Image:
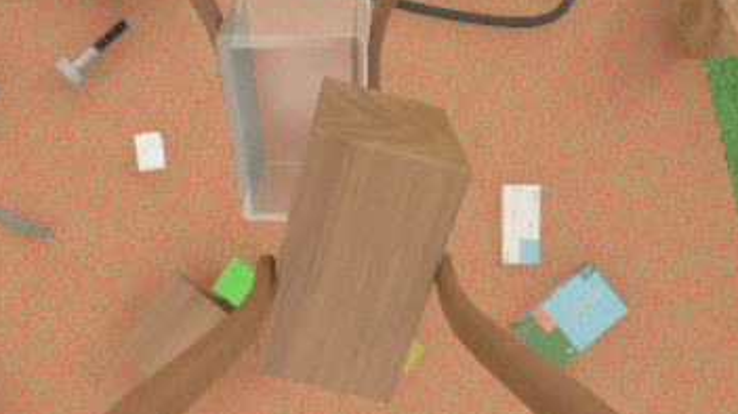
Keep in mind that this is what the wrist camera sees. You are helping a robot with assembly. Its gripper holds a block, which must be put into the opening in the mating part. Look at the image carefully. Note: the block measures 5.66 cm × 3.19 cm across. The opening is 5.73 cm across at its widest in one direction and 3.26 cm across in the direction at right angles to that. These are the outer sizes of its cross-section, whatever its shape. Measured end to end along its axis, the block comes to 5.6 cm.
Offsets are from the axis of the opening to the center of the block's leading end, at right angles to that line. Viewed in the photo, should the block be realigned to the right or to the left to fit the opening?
Left
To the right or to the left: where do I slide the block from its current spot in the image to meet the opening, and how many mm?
To the left, 17.8 mm
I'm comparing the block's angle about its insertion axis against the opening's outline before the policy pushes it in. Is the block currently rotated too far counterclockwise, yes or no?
No.
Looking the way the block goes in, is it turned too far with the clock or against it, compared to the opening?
With it
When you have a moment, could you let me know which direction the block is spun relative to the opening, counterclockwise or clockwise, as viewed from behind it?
Clockwise
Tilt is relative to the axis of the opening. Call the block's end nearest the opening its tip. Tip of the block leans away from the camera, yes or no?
Yes
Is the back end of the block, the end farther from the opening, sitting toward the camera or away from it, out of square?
Toward the camera
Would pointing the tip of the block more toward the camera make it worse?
No
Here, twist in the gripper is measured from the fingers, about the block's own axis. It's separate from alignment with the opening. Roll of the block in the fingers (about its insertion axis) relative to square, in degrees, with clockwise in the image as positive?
16°
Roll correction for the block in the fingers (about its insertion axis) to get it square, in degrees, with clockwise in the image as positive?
-16°
